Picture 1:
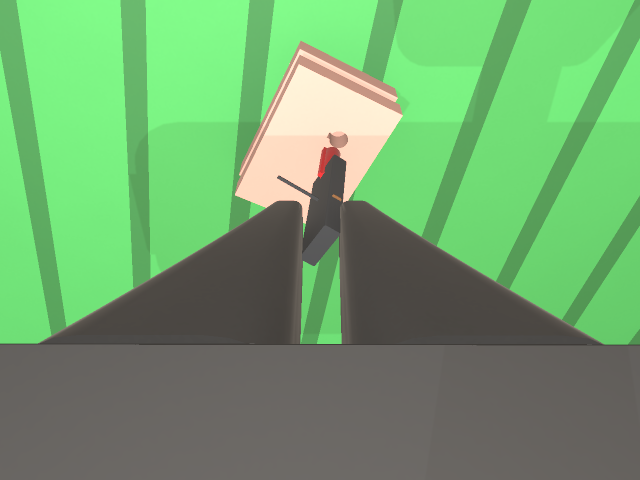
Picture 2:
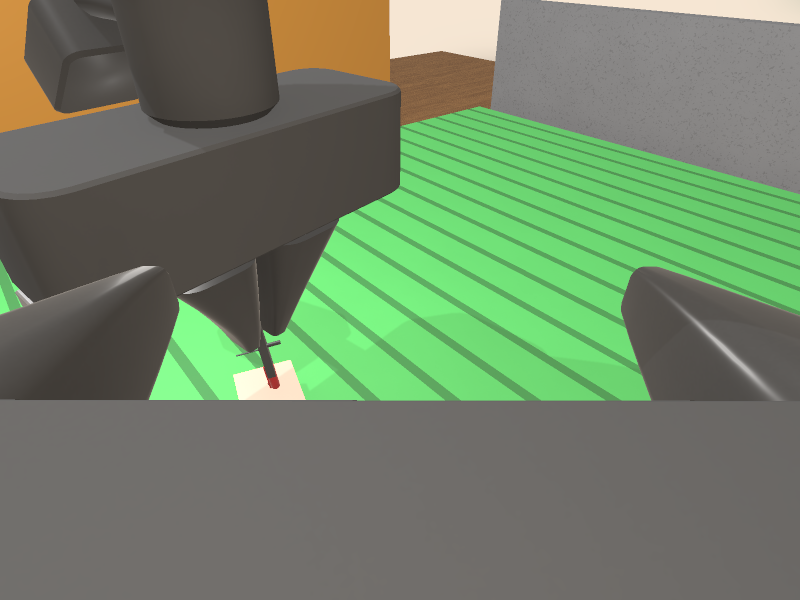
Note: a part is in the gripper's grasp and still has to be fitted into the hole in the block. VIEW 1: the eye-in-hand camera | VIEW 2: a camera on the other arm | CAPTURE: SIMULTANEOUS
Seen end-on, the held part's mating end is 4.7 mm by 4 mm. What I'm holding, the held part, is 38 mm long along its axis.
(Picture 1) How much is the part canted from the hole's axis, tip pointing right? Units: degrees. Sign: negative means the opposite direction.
+5
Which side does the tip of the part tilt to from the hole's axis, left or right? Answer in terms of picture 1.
right
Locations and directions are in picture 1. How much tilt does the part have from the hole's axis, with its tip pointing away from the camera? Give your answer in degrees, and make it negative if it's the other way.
+2
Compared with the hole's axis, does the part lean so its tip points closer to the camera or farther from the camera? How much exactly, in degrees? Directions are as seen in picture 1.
farther, 2°
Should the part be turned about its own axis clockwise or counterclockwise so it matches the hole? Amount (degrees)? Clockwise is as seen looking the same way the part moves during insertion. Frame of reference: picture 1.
counterclockwise, 5°
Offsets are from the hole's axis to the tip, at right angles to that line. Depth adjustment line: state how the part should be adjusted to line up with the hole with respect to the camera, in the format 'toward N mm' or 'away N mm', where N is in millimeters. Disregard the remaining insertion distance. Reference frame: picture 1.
toward 3 mm
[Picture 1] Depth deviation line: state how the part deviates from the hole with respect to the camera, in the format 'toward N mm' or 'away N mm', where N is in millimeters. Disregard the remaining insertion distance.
away 3 mm
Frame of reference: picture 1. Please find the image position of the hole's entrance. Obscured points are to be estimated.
(338, 139)
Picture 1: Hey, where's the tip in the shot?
(332, 153)
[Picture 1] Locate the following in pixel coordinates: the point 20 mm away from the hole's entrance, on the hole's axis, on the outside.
(341, 183)
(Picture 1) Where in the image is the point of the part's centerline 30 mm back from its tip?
(322, 221)
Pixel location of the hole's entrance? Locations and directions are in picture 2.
(274, 382)
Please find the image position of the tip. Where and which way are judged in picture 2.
(275, 386)
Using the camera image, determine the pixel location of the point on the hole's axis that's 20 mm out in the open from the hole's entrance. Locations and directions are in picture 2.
(267, 348)
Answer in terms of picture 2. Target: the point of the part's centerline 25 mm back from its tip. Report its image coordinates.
(262, 345)
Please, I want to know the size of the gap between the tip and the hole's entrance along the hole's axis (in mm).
1 mm
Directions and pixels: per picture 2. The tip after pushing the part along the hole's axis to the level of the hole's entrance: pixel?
(276, 387)
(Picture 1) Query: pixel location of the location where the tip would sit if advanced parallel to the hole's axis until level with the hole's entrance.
(332, 151)
